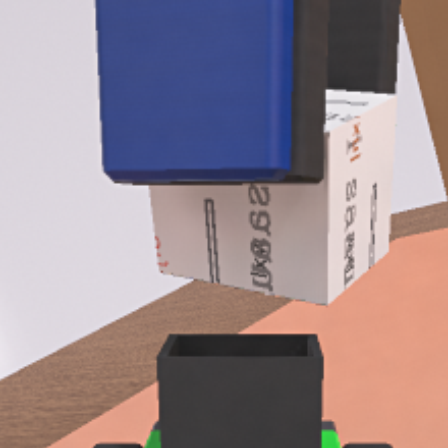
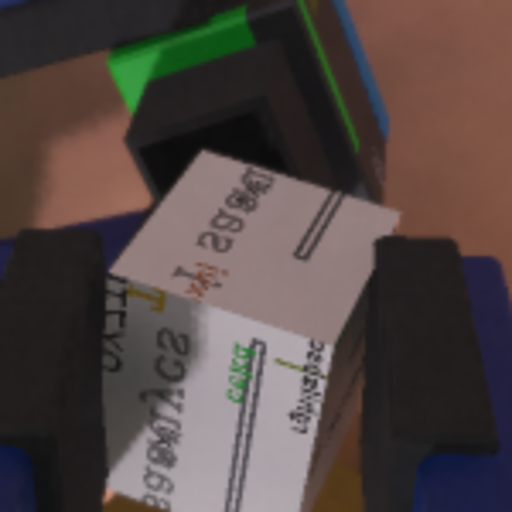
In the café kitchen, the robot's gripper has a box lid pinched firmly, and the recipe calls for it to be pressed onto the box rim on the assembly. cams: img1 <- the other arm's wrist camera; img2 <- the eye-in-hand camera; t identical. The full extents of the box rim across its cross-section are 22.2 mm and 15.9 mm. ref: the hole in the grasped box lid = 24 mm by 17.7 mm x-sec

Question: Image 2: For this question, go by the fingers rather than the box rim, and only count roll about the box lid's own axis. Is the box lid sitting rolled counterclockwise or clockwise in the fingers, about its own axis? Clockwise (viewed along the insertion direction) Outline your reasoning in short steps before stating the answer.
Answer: Across its leading end, its midline runs from (191, 256) to (377, 317)
Square in the fingers, that would run from (191, 265) to (379, 308)
So it's rolled about 7° clockwise
Final answer: clockwise
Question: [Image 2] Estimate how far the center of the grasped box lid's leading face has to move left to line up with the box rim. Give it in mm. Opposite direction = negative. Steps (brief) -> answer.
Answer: Leading end at (283, 286), box rim at (234, 207)
Gap along the axis ≈ 10.7 mm
Pushed straight on, it lands at (291, 232)
Its miss has a component of 60.2 px right
Scale that way ≈ 9.41 px/mm
Offset = 60.2 / 9.41 = 6.4 mm
Final answer: 6.4
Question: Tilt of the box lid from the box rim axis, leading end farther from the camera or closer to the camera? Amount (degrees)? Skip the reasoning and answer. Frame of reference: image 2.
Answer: 6° closer
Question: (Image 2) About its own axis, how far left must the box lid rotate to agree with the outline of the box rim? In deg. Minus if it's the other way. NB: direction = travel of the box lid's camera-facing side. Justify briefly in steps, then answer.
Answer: Across its leading end, its midline runs from (191, 256) to (377, 317)
Matched to the box rim, that would run from (199, 297) to (373, 274)
So it's rolled about 30° right
Final answer: 30
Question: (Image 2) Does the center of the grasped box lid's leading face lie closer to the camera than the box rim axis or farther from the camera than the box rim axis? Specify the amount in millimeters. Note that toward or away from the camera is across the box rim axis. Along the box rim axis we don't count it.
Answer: 1.8 mm farther
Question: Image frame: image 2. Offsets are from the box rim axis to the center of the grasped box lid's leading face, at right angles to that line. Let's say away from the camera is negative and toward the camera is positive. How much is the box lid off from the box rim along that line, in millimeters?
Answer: -1.8 mm
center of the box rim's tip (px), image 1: (241, 344)
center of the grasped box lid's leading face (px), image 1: (275, 263)
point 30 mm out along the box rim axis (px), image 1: (239, 113)
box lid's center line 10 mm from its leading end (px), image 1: (273, 192)
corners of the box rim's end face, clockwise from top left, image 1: (169, 333), (316, 333), (323, 357), (156, 357)
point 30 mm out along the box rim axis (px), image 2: (197, 376)
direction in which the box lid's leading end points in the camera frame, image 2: [0.32, -0.57, 0.75]
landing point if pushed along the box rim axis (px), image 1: (274, 338)
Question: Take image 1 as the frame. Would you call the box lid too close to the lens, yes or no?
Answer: No
